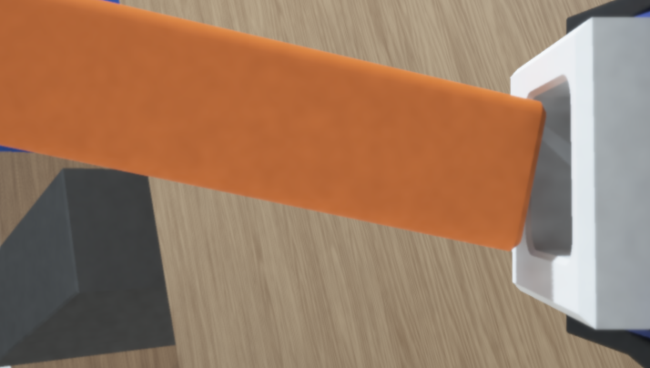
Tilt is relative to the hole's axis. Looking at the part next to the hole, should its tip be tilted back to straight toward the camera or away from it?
Its tip should be tilted back toward the camera.

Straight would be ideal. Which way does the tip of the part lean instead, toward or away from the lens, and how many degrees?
Away from the lens, 6°

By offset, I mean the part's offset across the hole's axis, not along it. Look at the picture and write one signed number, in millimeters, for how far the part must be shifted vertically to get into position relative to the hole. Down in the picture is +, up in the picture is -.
-1.0 mm

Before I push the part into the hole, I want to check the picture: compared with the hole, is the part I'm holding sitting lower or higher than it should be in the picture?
lower

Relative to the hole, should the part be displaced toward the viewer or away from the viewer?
Toward the viewer

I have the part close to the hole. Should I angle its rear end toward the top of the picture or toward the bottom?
Bottom

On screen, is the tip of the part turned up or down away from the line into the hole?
down

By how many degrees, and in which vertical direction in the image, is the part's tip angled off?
12° down
